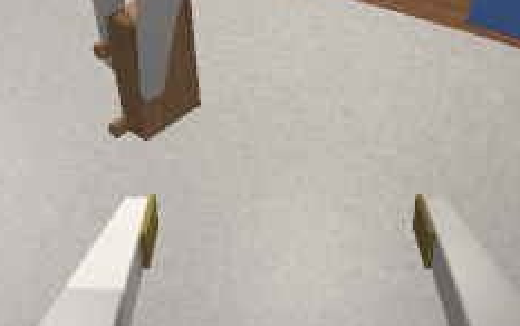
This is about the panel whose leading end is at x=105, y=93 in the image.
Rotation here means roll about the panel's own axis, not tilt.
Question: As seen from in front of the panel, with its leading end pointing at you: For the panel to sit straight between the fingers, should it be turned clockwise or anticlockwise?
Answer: clockwise
